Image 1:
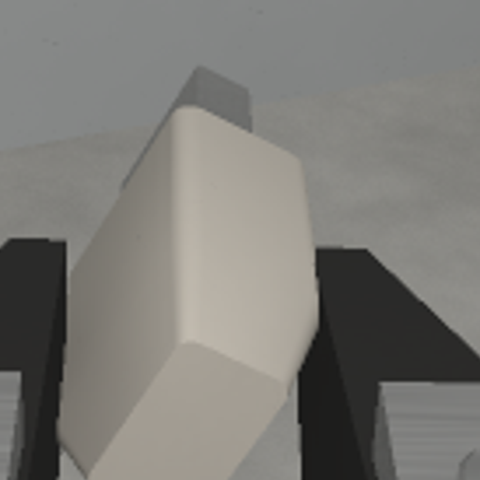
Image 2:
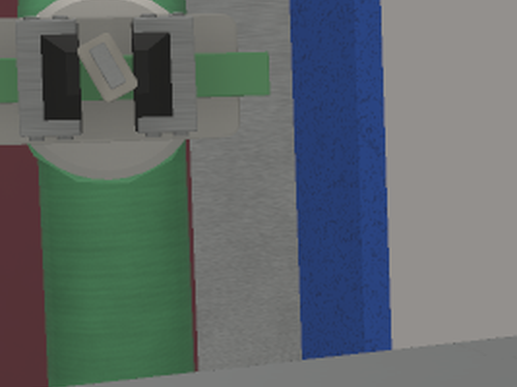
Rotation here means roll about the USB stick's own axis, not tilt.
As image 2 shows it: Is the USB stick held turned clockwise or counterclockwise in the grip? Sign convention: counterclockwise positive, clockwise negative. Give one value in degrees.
27
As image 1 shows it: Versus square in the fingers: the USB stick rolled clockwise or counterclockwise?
Clockwise
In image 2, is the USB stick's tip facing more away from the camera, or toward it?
Toward
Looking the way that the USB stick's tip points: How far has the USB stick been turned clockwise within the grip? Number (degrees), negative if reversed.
27
